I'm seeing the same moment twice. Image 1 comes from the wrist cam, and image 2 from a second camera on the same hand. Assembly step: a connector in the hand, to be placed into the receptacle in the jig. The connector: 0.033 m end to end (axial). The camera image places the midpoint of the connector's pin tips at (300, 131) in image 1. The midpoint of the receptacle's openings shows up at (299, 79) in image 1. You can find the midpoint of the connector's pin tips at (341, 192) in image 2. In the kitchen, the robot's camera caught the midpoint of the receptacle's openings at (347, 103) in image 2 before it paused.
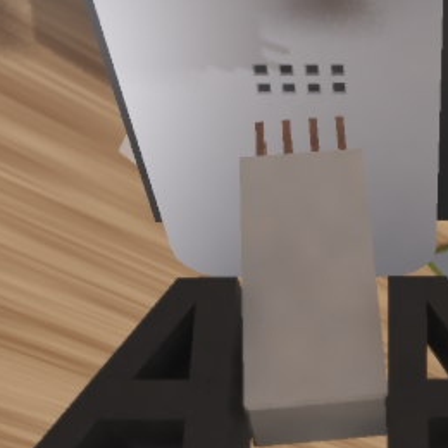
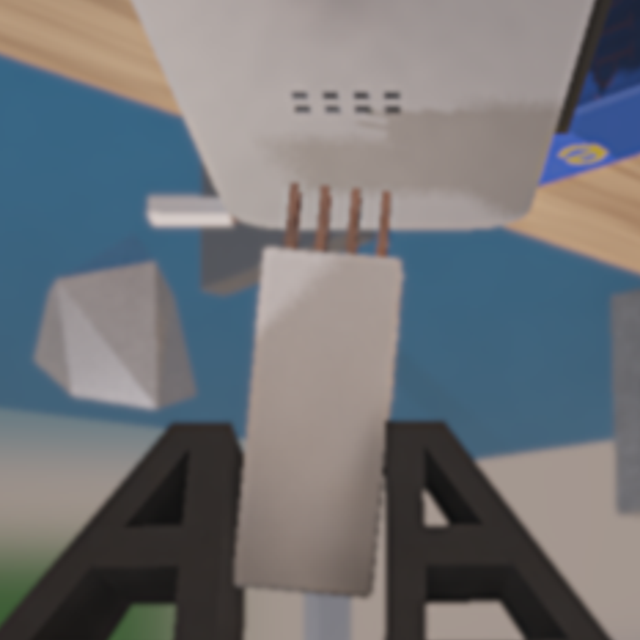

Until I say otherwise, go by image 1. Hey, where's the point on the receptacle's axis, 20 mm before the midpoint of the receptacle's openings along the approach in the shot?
(290, 240)
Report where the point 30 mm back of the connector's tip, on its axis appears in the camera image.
(317, 387)
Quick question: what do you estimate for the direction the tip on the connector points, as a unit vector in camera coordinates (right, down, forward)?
[-0.11, -0.81, 0.58]
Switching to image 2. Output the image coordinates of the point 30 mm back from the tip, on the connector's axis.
(309, 549)
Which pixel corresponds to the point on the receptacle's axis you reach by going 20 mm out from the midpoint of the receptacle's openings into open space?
(347, 337)
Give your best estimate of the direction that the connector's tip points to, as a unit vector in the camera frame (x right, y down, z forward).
[0.09, -1.00, 0.01]
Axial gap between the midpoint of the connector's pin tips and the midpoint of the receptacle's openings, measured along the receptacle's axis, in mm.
7.5 mm
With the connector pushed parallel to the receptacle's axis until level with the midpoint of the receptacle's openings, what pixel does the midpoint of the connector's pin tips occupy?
(341, 106)
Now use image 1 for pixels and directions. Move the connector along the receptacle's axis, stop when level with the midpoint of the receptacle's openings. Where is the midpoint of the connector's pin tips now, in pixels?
(304, 75)
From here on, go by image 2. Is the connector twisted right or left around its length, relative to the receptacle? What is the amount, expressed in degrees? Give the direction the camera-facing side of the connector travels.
0°
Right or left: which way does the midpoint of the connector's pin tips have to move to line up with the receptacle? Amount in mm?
Right, 0.4 mm
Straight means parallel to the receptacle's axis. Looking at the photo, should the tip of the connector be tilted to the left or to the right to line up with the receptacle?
To the left.
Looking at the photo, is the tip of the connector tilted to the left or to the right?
To the right.
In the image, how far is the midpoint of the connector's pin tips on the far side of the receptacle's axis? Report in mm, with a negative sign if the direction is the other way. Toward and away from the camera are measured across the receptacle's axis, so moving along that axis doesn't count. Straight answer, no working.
+0.6
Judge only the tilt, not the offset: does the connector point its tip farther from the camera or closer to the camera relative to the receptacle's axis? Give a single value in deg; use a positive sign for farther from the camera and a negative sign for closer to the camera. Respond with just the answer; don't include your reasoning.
-5
